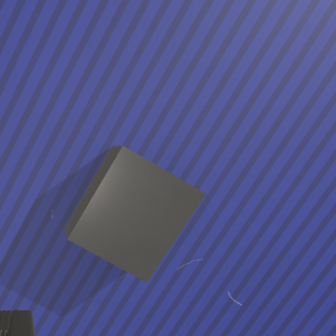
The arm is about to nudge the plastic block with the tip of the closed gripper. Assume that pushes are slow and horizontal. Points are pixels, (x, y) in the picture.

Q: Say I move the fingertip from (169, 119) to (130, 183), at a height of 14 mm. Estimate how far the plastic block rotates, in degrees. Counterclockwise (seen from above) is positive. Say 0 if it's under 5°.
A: 22
